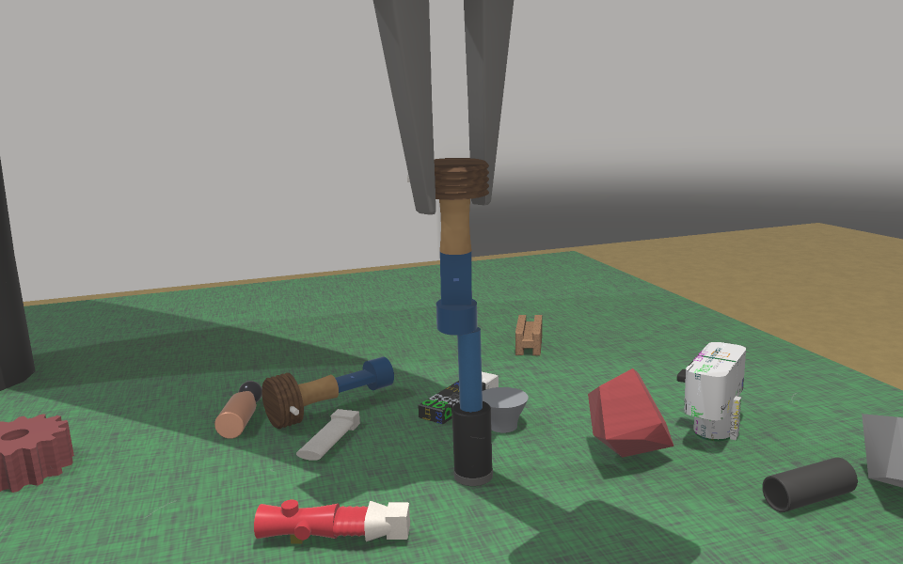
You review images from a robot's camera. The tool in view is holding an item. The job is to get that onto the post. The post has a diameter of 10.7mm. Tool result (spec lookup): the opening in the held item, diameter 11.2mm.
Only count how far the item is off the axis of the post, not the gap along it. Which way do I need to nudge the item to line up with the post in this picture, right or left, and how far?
Right, 5.3 mm

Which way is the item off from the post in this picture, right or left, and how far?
Left, 5.3 mm
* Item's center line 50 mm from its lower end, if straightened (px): (453, 219)

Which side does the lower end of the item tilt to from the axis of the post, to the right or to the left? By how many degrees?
Left, 1 deg

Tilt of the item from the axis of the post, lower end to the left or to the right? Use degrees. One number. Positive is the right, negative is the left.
-1
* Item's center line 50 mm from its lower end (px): (455, 220)
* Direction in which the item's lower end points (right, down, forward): [0.02, 0.95, 0.31]
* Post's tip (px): (468, 329)
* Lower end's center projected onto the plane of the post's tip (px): (457, 329)
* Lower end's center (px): (457, 327)

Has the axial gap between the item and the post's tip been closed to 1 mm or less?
Yes

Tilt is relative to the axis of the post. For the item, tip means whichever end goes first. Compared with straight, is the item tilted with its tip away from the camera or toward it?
It's tilted with its tip away from the camera.

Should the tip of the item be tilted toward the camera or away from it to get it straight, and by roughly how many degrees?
Toward the camera, 4°
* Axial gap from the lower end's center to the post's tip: 0.8 mm
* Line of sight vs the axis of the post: 72 deg
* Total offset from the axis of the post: 5.4 mm
